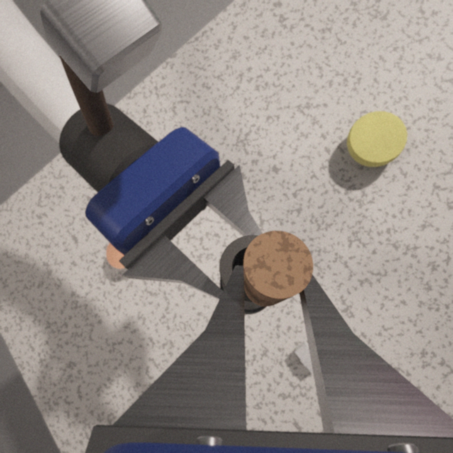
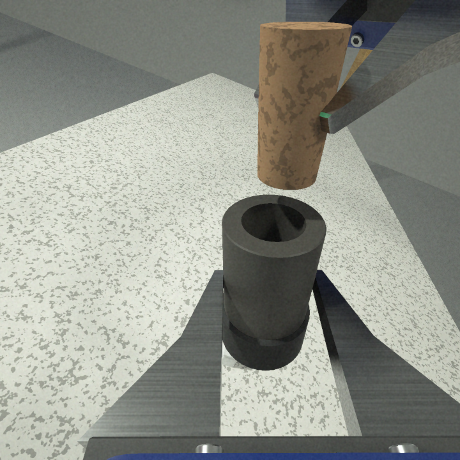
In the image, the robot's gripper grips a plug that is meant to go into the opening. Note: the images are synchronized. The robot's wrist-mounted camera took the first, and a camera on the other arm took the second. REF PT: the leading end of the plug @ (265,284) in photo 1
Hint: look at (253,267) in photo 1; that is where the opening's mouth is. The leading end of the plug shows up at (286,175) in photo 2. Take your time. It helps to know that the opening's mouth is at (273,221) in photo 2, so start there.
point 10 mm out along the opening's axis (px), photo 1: (254,261)
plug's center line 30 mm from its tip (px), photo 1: (274,269)
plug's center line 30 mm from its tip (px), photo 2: (299,66)
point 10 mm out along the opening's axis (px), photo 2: (276,192)
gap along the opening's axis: 10 mm
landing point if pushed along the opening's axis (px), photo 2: (282,203)
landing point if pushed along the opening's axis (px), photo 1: (263,288)
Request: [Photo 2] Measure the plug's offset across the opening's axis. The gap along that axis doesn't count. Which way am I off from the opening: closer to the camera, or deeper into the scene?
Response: Deeper into the scene.
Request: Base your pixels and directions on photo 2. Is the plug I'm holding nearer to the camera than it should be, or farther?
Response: It's farther than it should be.
